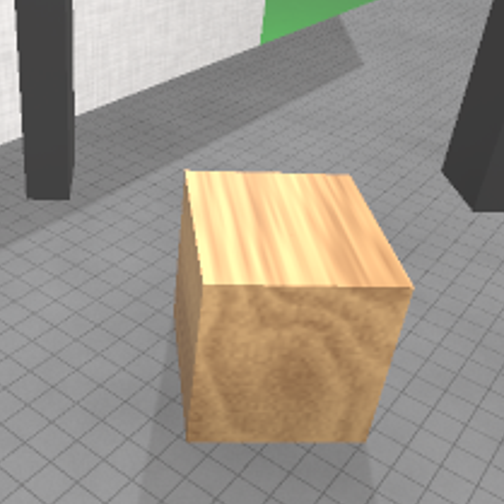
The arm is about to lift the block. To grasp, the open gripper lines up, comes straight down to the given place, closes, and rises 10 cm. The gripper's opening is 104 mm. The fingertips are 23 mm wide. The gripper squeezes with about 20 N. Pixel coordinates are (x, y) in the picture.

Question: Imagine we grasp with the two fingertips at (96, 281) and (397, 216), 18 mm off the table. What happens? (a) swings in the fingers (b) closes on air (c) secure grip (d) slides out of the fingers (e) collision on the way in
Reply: d
